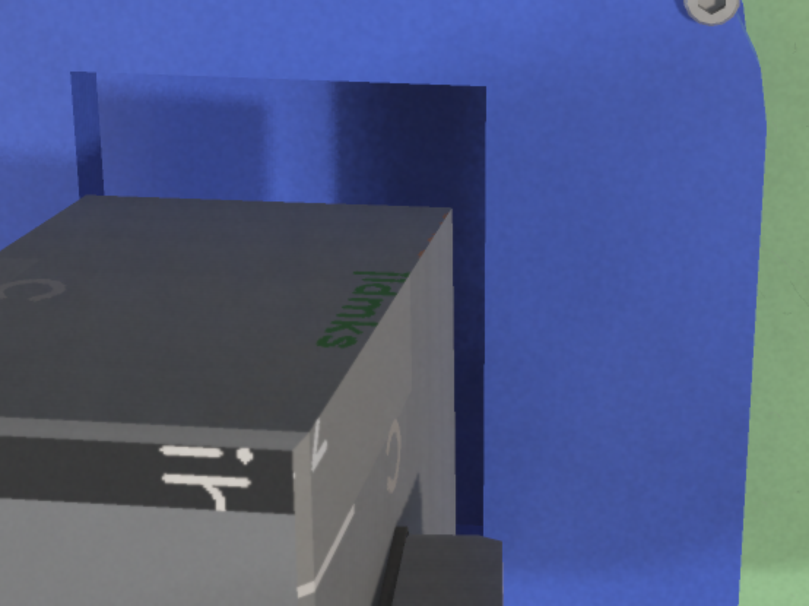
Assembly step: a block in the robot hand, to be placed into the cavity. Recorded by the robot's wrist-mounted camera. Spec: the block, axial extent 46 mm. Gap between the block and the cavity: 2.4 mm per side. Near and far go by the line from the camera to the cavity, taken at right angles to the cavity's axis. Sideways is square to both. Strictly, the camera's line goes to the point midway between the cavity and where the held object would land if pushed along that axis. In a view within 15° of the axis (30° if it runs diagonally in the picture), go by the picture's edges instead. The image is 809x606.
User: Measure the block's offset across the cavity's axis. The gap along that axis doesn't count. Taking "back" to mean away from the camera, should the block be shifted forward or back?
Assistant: forward
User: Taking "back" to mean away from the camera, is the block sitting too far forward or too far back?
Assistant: too far back
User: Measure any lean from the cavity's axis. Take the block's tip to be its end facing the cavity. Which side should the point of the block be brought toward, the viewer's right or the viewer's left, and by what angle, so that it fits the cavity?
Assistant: The viewer's left, 4°
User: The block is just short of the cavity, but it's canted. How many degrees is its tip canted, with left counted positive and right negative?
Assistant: -4°
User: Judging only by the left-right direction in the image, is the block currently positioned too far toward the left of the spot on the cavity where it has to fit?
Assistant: No
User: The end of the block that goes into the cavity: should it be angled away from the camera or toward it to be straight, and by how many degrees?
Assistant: Toward the camera, 2°
